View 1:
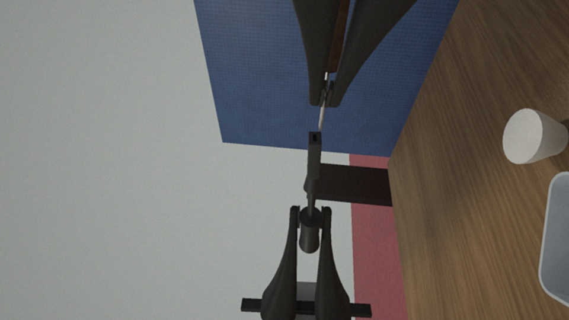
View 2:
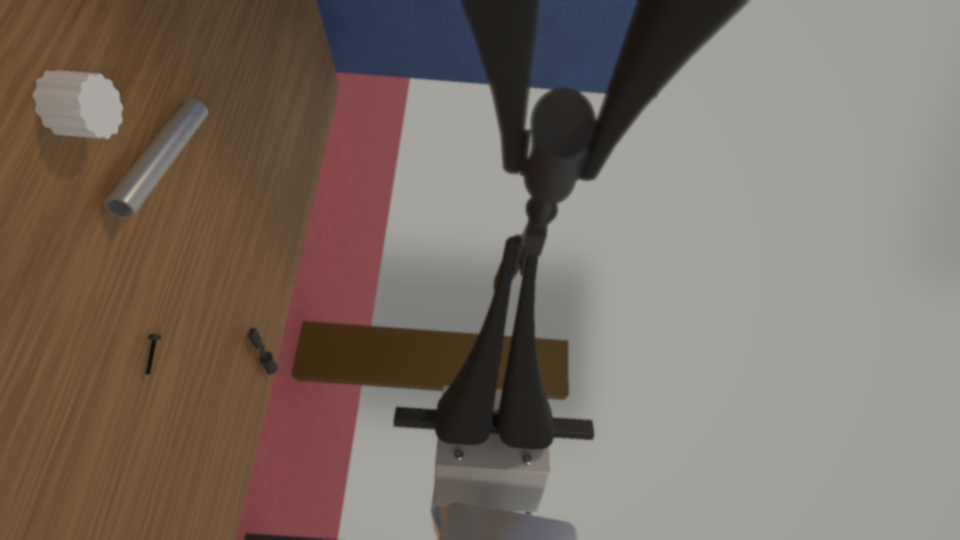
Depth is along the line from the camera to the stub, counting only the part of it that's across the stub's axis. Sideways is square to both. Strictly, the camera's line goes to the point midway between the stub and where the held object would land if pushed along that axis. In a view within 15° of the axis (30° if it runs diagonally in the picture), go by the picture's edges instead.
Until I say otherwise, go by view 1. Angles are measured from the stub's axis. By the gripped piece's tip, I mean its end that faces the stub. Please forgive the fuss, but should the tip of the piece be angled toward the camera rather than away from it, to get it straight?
No
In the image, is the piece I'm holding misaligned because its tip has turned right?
No
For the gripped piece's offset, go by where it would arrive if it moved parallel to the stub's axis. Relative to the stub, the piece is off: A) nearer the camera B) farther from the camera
A
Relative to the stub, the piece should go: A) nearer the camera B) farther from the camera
B
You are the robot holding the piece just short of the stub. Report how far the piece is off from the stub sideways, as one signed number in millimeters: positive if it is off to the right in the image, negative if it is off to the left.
-1.7 mm
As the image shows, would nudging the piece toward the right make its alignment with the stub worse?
No
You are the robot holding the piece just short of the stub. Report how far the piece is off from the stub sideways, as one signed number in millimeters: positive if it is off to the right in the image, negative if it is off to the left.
-1.7 mm
